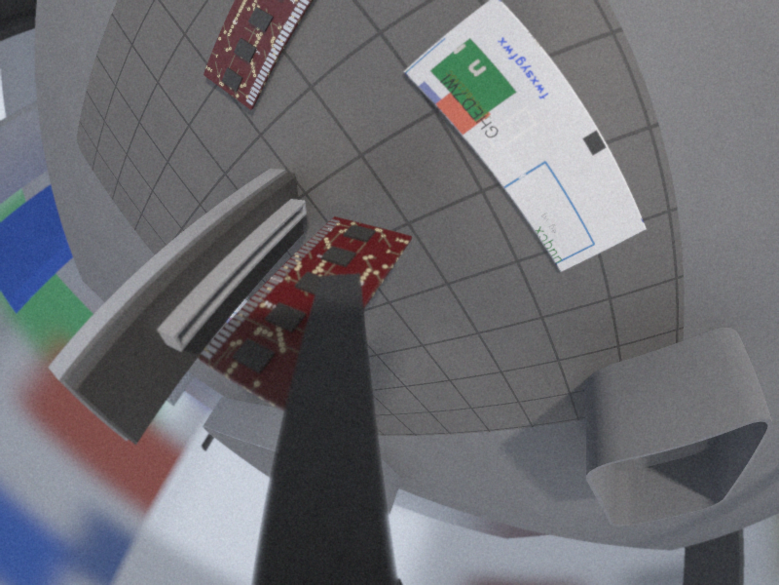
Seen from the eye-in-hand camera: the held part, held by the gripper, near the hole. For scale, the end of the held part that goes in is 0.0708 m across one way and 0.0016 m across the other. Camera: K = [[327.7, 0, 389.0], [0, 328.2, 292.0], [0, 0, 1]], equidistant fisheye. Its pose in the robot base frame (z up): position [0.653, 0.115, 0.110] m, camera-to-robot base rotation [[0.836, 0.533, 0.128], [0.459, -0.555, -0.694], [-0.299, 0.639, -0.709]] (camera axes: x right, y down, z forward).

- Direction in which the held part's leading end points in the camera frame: [-0.91, -0.30, 0.28]
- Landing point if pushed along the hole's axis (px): (248, 268)
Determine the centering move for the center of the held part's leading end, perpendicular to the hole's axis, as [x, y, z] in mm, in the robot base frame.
[-0.6, 1.2, -2.4]
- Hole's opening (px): (251, 260)
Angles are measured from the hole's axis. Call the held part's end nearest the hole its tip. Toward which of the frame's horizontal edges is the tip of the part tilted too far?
Toward the top edge
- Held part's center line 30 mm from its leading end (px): (360, 305)
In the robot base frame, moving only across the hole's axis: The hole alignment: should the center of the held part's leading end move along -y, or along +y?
+y
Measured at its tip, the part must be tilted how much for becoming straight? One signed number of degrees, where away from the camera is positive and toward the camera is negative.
-4.2°
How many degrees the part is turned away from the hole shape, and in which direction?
2.3° counterclockwise
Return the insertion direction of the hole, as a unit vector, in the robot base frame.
[-0.88, -0.47, 0.00]
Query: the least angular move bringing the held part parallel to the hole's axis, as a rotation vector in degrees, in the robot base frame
[-3, 6, 1]
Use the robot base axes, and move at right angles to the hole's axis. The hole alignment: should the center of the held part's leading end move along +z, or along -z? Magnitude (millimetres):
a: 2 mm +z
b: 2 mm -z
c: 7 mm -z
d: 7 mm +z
b
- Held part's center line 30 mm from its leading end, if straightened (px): (365, 295)
